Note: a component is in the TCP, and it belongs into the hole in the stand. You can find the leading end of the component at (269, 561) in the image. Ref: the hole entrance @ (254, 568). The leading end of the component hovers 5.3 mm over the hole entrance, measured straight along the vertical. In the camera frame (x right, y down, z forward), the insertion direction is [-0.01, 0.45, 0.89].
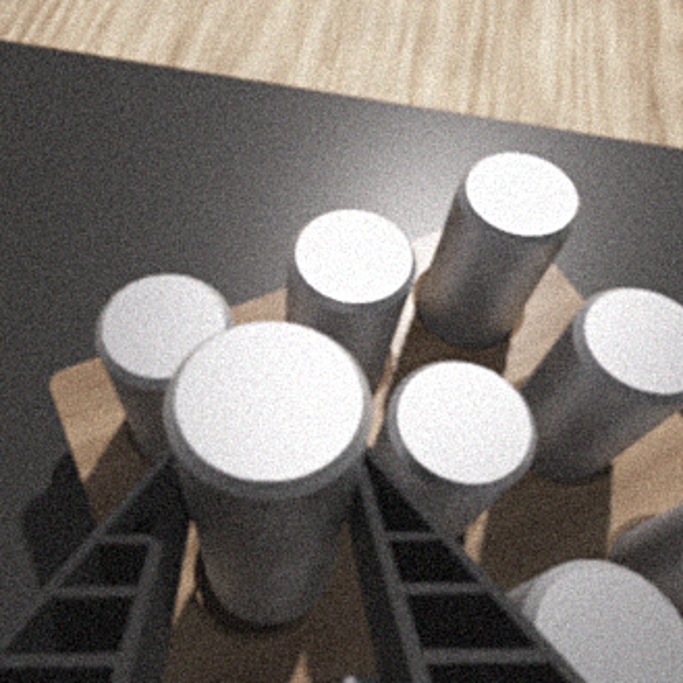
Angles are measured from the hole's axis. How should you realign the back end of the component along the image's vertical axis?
Tilt it down
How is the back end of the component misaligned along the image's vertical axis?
Tilted up
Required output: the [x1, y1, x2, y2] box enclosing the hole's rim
[192, 508, 316, 633]
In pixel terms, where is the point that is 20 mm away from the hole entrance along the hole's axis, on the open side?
(253, 548)
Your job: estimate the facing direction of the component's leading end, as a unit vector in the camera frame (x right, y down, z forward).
[0.00, 0.52, 0.85]
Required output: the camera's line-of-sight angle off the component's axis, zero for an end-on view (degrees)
18°
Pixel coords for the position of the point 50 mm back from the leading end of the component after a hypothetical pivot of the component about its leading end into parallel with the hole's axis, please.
(272, 495)
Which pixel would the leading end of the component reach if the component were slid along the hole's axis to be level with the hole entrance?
(269, 566)
